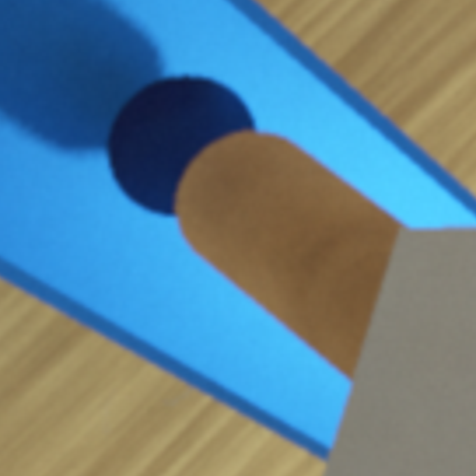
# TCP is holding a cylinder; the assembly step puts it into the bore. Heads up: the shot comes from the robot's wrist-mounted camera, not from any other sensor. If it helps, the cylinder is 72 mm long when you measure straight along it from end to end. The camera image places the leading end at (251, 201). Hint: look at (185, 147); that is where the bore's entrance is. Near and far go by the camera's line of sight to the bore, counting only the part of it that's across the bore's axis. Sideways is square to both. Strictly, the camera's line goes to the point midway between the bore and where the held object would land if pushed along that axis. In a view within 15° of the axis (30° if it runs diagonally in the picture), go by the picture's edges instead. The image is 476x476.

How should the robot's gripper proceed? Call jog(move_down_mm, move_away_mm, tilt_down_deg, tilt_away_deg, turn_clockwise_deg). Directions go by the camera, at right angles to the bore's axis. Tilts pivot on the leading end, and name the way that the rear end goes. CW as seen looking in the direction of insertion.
jog(-0.2, 0.1, 0, 0, 0)
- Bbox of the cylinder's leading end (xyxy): [175, 130, 320, 270]
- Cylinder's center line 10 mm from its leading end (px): (334, 267)
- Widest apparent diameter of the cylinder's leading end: 150 px
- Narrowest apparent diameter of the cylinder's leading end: 133 px
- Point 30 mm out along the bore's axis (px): (441, 346)
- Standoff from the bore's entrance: 0.0087 m
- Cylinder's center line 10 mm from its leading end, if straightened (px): (335, 267)
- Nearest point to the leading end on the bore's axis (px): (253, 200)
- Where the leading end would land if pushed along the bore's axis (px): (182, 148)
